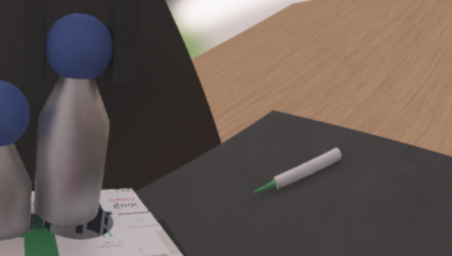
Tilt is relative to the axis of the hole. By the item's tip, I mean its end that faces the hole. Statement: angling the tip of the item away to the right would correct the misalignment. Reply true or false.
true
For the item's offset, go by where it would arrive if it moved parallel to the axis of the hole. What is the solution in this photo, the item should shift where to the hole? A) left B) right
B
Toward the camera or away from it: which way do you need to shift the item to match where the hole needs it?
Toward
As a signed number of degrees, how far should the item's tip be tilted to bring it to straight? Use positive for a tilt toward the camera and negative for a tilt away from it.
+5°
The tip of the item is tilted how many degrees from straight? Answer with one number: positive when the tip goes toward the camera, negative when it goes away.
-5°
